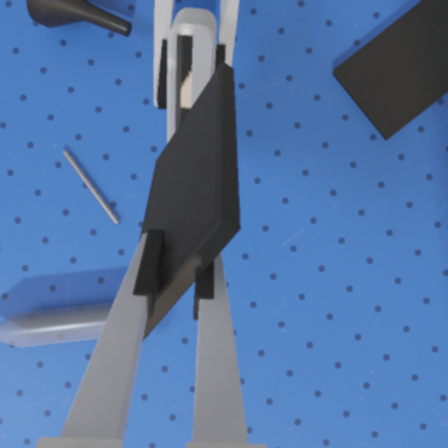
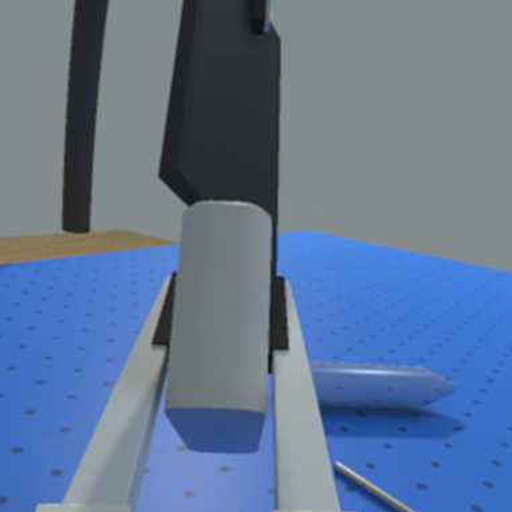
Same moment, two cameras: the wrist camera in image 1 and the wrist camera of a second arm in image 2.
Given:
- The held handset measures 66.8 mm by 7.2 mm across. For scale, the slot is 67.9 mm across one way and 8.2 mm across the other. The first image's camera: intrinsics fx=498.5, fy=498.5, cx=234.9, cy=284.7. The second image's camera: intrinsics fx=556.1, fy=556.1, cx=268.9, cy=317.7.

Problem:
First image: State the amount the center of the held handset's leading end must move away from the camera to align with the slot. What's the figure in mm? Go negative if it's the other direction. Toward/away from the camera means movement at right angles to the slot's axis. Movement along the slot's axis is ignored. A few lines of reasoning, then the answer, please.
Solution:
The first image: tip at [192, 116], slot at [183, 102]
The second image: tip at [224, 234], slot at [239, 262]
Let g be the gap along the axis, d the offset away from the first image's camera, and s the offset to the right in the first image
s ≈ 6.2 mm
In the first image it looks 5.8 mm out along the axis: 0.29 g + 0.96 d - 0.03 s = 5.8
In the second image it looks 9.6 mm out along the axis: 0.9 g - 0.44 d - 0.07 s = 9.6
Solving: g = 12.4 mm, d = 2.5 mm
Final answer: -2.5

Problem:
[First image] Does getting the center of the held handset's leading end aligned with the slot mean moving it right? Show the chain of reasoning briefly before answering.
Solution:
Tip at [192, 116], slot at [183, 102]
Gap along the axis ≈ 12.4 mm
Pushed straight in, it lands at [193, 109]
Its miss has a component of 11.3 px right
Scale that way ≈ 1.83 px/mm
Offset = 11.3 / 1.83 = 6.2 mm
Final answer: no

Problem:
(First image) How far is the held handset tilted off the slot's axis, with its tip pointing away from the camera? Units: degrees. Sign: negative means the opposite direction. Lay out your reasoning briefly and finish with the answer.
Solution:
Tip at [192, 116]
50 mm back along its center line: [187, 162]
If it were straight, that would be at [187, 152]
The difference has a component of 10.2 px away from the camera
At about 2.07 px/mm, that's 10.2 / 2.07 = 4.9 mm
Its back end leans asin(4.9 / 50) = 6° that way, so its tip points toward the camera
Final answer: -6

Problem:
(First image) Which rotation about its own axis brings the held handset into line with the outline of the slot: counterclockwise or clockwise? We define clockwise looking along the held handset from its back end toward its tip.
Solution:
counterclockwise

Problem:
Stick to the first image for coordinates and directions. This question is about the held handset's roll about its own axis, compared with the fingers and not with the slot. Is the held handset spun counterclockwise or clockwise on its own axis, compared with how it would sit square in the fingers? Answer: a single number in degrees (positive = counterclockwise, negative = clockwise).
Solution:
-30
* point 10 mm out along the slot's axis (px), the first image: [182, 108]
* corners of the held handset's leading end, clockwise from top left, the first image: [222, 62], [231, 68], [166, 164], [158, 159]
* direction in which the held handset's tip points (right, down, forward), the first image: [-0.02, -0.67, 0.74]
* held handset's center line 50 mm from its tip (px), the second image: [232, 127]
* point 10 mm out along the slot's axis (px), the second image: [241, 236]
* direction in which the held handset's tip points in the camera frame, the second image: [-0.02, 0.90, -0.45]
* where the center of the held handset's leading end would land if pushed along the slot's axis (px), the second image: [222, 266]
